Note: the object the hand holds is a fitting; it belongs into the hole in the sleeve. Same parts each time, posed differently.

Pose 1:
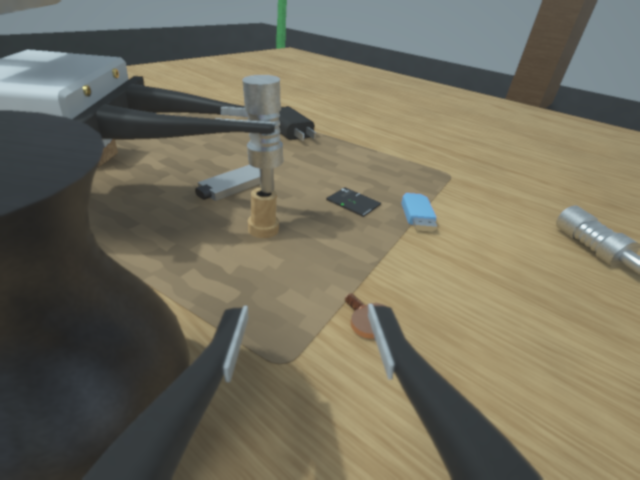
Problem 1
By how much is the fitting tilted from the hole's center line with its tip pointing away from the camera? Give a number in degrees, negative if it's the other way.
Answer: 0

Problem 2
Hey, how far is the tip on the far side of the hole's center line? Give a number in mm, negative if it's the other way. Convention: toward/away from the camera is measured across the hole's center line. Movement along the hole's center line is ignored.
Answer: 2
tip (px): (267, 189)
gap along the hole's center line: 2 mm

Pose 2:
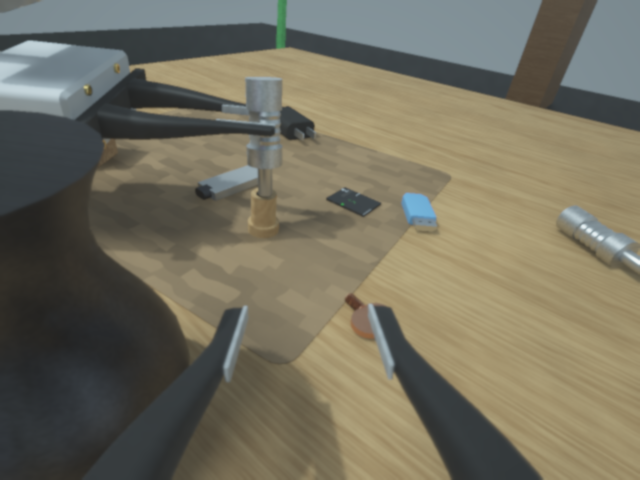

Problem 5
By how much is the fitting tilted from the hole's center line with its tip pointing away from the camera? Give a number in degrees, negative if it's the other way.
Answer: -8

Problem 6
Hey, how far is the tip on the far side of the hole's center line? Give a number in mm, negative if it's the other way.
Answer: -5
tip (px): (265, 194)
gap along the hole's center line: 2 mm

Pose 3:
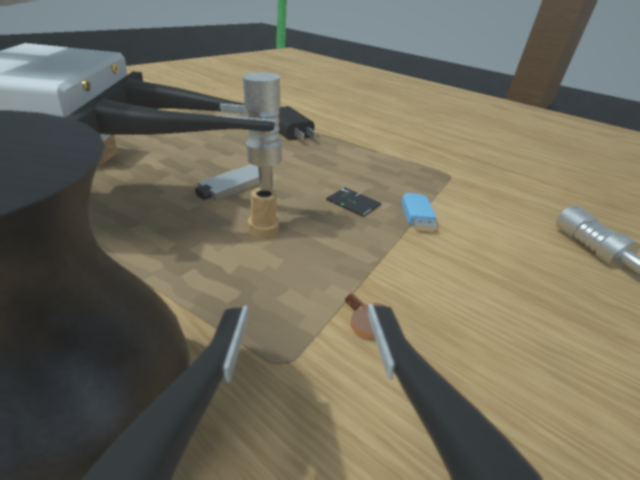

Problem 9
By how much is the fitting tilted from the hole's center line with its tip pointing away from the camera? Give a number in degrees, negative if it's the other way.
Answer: 0

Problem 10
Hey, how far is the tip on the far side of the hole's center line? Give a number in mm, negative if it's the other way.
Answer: 2
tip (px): (266, 187)
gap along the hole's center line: 3 mm

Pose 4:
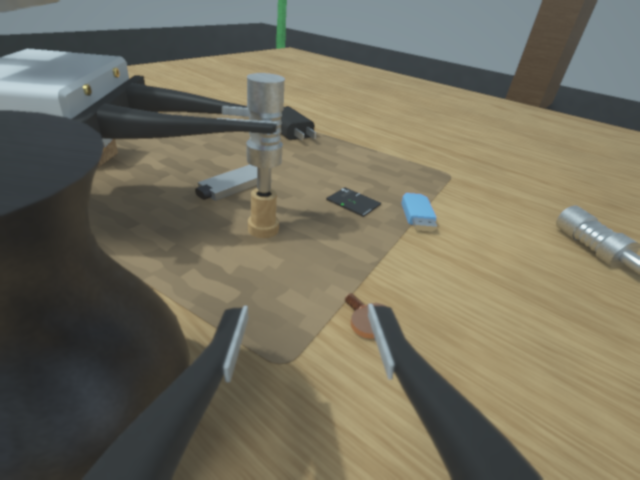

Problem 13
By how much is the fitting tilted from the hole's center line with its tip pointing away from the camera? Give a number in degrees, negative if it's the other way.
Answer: 0

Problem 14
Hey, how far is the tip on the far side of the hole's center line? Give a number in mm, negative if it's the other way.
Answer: 0
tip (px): (263, 189)
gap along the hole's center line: 3 mm

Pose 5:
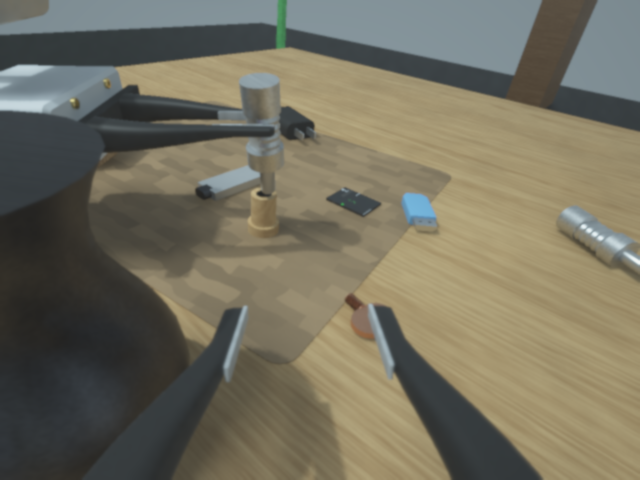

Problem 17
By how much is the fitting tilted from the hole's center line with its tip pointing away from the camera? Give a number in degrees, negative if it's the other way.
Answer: 8

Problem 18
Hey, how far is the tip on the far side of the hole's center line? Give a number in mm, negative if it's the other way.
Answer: -5
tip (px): (268, 190)
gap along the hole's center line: 5 mm

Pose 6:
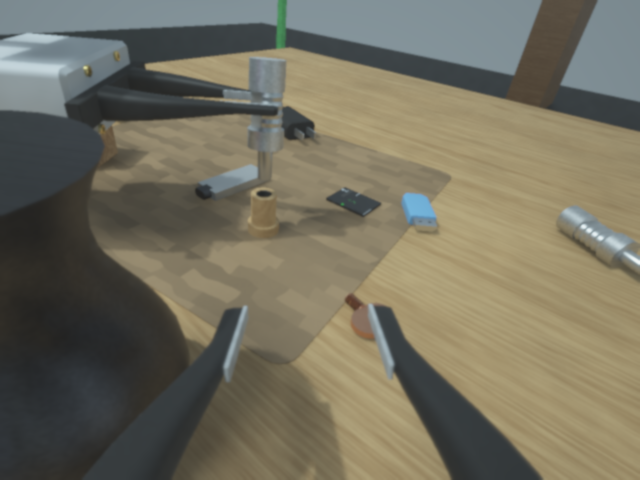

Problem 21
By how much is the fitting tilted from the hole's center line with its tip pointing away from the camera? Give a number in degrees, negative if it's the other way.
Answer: -8

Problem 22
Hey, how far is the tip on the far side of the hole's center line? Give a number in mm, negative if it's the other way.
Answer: -1
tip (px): (264, 178)
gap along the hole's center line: 10 mm

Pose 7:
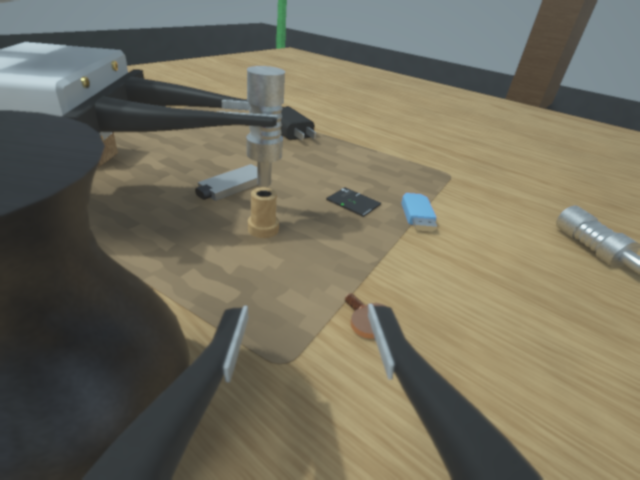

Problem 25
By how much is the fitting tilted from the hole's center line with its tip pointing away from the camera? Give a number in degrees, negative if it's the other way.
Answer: 0

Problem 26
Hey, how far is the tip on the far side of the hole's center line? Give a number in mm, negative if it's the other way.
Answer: 0
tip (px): (264, 184)
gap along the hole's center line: 6 mm

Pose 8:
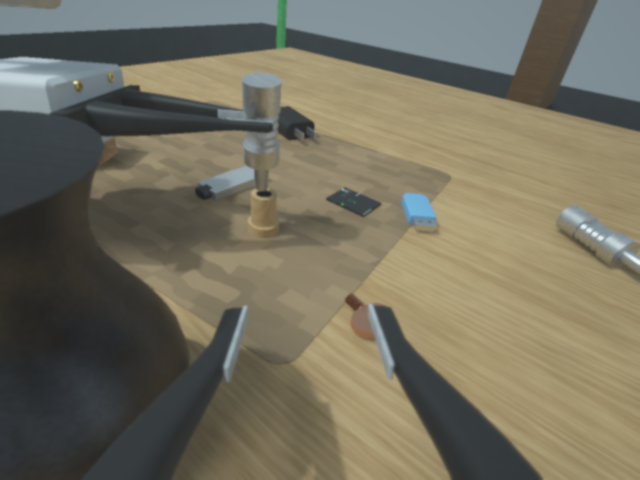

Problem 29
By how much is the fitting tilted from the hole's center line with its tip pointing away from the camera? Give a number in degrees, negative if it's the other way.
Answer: 7

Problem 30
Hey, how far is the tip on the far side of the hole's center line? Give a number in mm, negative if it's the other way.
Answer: 0
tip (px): (261, 187)
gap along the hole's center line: 4 mm
